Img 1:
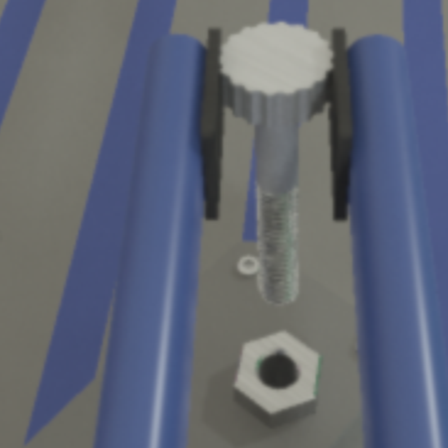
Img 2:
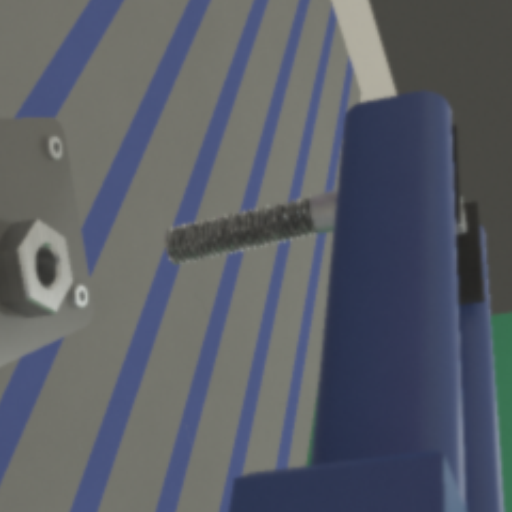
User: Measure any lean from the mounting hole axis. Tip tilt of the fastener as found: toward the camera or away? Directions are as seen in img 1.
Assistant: As found, the tip is tilted 4.4° toward the camera.

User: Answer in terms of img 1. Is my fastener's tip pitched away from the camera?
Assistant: No.
